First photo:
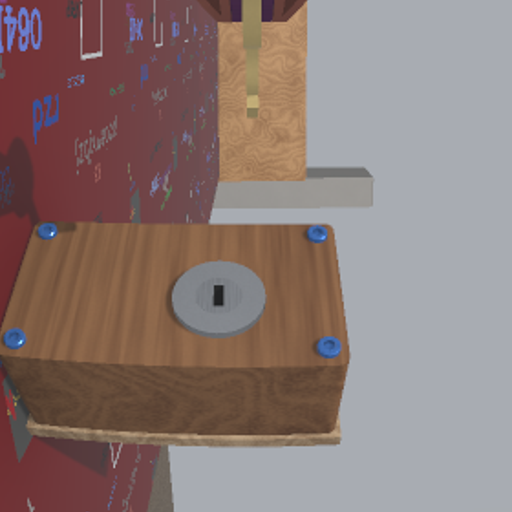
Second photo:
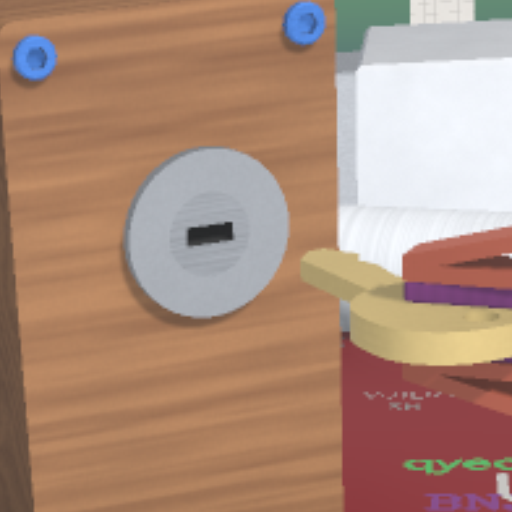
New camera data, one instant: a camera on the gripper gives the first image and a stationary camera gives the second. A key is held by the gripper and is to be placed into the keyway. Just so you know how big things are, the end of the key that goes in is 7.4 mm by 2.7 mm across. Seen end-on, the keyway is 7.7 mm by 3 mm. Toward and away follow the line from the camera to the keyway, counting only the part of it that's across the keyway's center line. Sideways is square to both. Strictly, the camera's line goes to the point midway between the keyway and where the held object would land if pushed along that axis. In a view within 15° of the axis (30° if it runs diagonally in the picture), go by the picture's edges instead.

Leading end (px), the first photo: (252, 114)
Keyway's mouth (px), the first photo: (218, 295)
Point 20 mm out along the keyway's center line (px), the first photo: (215, 248)
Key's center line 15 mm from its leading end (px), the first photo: (252, 61)
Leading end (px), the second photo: (316, 260)
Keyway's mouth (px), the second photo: (209, 234)
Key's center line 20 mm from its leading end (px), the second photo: (396, 295)
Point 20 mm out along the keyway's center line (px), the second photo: (259, 262)
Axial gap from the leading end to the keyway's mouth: 57.3 mm
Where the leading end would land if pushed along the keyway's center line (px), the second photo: (160, 178)
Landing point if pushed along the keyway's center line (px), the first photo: (253, 275)
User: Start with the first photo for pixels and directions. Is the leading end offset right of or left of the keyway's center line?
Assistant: Right
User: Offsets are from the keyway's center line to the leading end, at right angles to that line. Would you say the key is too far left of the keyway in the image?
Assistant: No
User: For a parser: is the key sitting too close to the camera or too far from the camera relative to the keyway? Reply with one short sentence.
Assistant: It is too far from the camera.
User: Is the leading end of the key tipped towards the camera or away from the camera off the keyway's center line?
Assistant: Away
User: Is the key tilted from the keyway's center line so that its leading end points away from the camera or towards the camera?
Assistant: Away
